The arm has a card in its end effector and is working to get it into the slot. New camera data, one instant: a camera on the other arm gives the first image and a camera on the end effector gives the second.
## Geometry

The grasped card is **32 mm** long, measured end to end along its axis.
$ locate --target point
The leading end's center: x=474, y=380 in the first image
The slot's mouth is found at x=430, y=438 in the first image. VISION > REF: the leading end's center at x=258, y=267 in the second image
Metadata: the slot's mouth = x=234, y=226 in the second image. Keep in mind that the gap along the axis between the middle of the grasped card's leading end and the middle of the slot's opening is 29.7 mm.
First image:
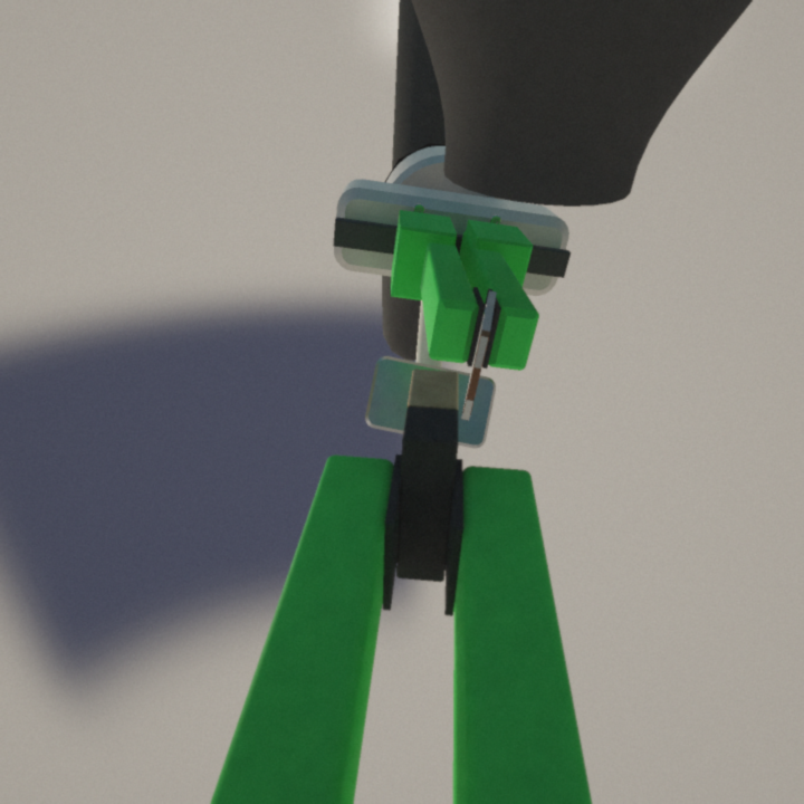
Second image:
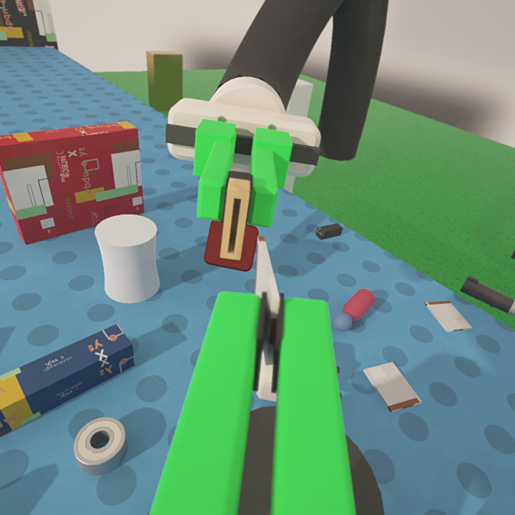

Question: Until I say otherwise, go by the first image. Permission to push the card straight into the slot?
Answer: No. Swing the card's back end 6° left, pivoting on its leading end. Roll it 6° clockwise, as seen from its back end. Move the card 10 mm left and 2 mm toward the camera. Then guide it straight in.

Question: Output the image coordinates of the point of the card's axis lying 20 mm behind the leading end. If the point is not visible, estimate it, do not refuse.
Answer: x=480, y=346

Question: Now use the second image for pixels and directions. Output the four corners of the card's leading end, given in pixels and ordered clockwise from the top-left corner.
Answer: x=257, y=235, x=264, y=235, x=260, y=294, x=254, y=295

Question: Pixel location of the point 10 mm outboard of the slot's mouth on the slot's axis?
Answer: x=232, y=238

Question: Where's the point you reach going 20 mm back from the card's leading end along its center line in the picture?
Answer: x=266, y=305

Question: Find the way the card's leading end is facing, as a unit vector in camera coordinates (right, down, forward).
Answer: [-0.11, -0.56, 0.82]

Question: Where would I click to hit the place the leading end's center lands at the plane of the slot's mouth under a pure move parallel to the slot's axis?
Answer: x=258, y=227

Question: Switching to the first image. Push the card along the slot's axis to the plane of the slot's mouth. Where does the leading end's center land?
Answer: x=478, y=446
